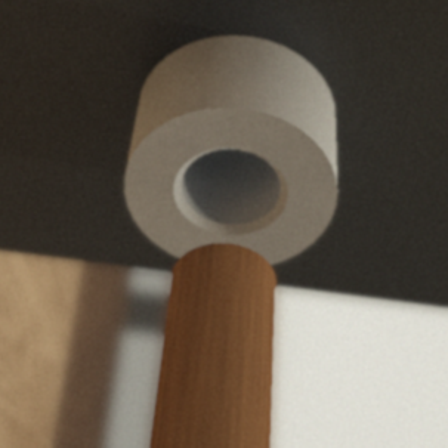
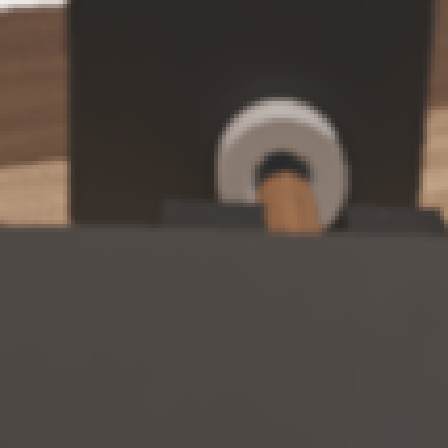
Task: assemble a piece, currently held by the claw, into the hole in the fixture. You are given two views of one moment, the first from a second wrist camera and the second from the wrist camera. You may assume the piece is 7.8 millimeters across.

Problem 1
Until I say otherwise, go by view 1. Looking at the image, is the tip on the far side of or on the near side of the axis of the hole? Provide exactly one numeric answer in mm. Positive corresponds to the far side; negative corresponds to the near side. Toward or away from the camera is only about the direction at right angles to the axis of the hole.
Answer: -0.1

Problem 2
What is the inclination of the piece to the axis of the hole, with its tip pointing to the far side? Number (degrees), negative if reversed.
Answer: 0.0

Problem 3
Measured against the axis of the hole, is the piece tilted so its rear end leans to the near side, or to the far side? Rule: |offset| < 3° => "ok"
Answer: ok

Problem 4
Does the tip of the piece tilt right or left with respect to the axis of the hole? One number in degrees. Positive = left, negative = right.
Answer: 0.0
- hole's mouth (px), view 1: [230, 192]
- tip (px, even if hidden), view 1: [224, 272]
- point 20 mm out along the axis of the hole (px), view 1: [214, 391]
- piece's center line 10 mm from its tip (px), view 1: [215, 379]
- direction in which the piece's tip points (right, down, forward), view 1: [0.02, -0.54, 0.84]
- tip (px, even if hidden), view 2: [284, 201]
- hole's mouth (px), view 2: [282, 181]
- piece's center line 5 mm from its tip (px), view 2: [286, 213]
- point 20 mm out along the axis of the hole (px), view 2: [290, 229]
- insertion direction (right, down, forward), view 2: [-0.07, -0.33, 0.94]
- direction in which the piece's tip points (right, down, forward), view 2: [-0.07, -0.33, 0.94]
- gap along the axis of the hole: 9.1 mm
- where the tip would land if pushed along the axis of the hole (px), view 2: [281, 181]
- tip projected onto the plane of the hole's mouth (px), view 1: [230, 191]
